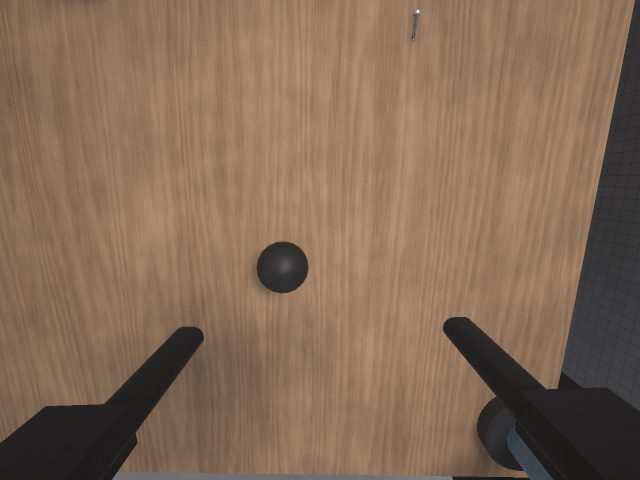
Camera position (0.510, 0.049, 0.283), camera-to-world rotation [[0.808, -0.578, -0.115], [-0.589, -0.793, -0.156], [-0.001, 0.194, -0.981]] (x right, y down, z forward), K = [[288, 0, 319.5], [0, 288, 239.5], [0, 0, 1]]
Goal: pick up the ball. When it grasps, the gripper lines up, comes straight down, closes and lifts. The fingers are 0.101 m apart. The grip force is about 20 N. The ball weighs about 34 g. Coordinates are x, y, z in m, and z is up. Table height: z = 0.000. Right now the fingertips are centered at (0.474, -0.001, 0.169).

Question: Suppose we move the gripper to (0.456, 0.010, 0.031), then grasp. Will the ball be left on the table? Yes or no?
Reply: Yes
